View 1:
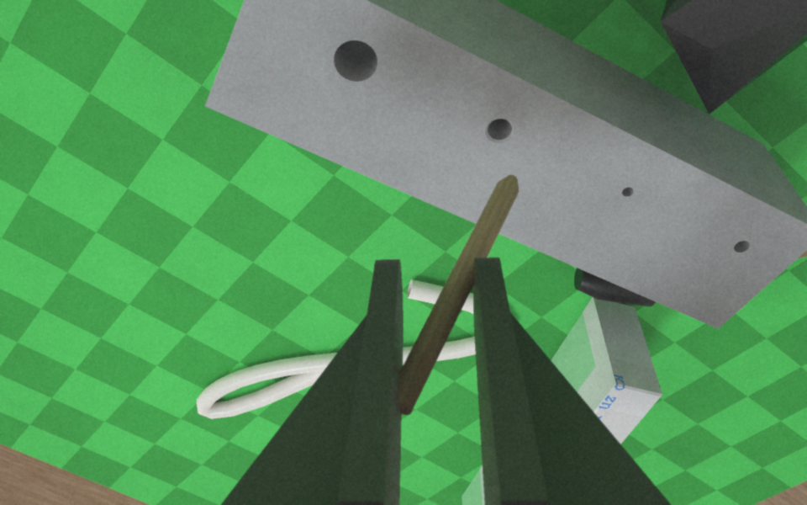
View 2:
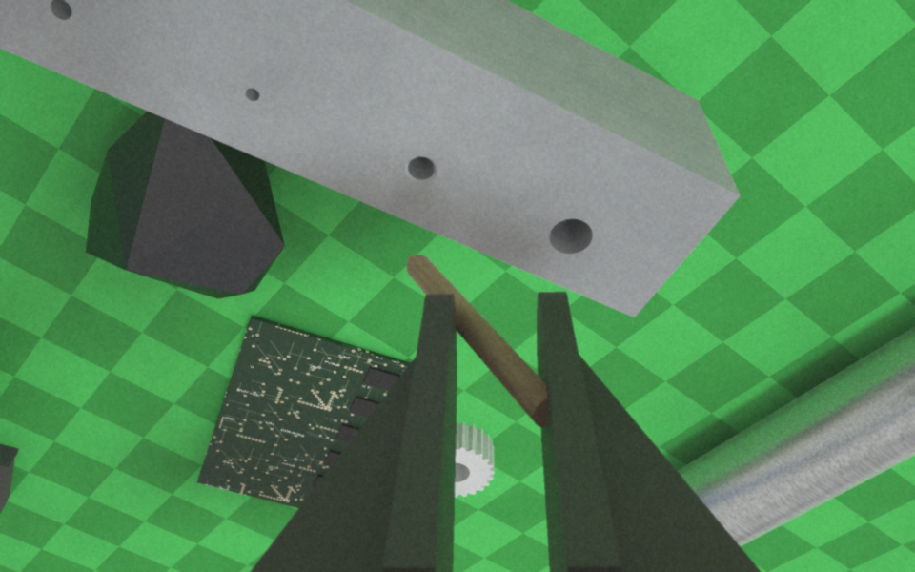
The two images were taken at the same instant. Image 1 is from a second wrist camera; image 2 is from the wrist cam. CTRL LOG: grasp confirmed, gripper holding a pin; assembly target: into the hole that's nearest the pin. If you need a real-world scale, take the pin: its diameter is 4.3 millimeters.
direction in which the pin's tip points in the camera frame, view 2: [-0.38, -0.40, 0.83]
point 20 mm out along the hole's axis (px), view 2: (414, 230)
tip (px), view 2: (413, 260)
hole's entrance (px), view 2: (421, 169)
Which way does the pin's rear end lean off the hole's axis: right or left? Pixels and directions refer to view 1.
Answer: left
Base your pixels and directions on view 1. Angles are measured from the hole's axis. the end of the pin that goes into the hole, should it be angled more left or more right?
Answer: left
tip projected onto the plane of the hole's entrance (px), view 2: (421, 185)
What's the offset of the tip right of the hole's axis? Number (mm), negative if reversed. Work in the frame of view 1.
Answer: 0.9
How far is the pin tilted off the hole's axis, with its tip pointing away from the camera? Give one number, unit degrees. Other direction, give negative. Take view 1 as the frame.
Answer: -8
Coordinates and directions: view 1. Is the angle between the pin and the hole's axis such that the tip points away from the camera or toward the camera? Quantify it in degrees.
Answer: toward, 8 degrees
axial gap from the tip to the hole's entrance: 23.8 mm
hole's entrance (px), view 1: (499, 130)
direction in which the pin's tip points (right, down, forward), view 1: [0.42, -0.73, 0.54]
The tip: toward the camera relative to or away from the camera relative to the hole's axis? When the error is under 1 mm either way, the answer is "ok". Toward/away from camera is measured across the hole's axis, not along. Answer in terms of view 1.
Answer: toward
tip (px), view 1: (512, 178)
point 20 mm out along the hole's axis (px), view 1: (508, 183)
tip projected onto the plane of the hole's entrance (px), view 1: (501, 115)
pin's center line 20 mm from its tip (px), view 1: (472, 259)
